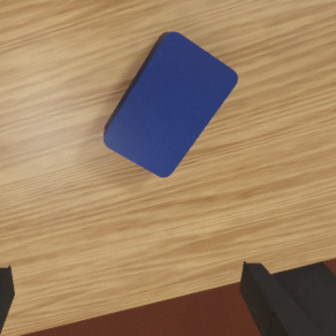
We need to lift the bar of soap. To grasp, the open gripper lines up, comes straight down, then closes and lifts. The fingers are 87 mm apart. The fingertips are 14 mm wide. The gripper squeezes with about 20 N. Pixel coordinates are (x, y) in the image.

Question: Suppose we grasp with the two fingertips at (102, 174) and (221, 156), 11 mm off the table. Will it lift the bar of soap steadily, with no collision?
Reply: No.
